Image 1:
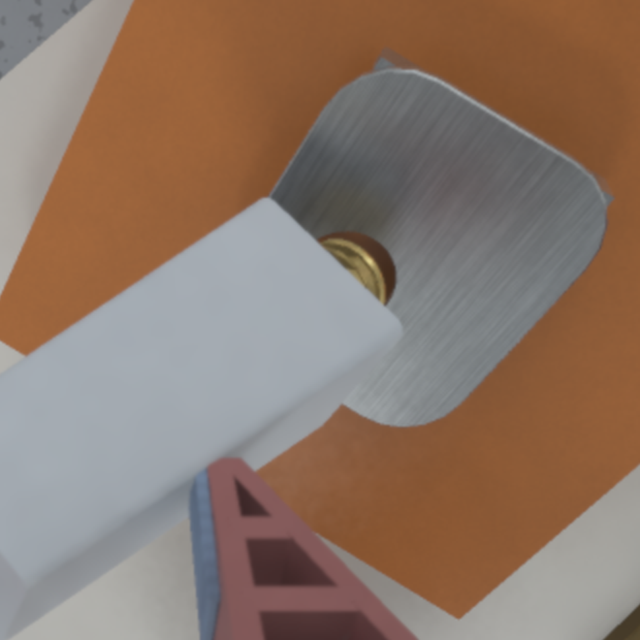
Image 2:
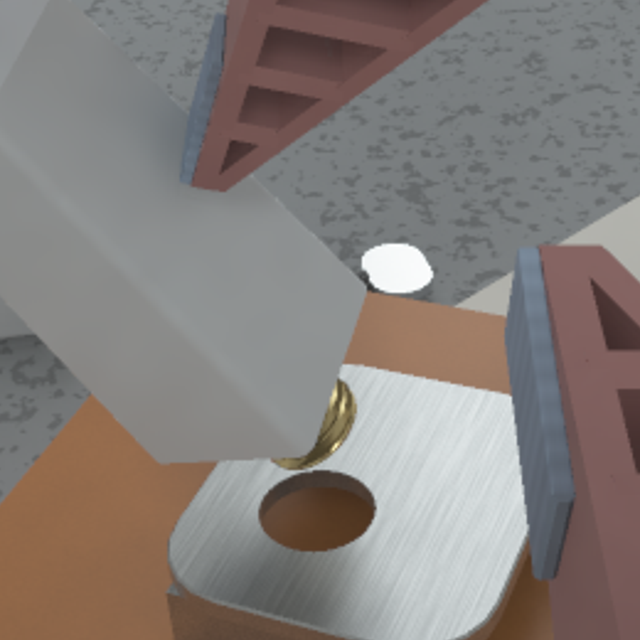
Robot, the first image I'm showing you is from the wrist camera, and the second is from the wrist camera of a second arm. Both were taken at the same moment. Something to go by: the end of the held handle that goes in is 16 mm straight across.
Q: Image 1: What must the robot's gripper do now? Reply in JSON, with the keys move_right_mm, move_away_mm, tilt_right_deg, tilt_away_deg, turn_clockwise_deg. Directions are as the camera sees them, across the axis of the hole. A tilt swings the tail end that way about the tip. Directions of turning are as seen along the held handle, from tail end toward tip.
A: {"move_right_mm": -0.3, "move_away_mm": 4.4, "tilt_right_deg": 28, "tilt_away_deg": -12, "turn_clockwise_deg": 0}
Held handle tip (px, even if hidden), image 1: (345, 282)
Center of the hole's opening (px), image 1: (344, 279)
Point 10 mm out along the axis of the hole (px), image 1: (339, 301)
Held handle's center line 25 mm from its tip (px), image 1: (246, 349)
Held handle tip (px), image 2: (313, 426)
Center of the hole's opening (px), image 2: (317, 509)
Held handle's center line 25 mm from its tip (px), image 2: (216, 328)
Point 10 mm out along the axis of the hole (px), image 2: (311, 458)
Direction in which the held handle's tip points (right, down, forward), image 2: [0.55, 0.63, 0.56]
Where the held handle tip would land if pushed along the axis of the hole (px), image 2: (319, 489)
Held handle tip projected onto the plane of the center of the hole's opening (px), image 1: (351, 256)
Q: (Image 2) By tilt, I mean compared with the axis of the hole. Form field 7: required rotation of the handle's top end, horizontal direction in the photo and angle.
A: Right, 28.7°
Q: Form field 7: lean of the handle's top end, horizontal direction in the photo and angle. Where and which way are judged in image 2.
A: Left, 28.7°
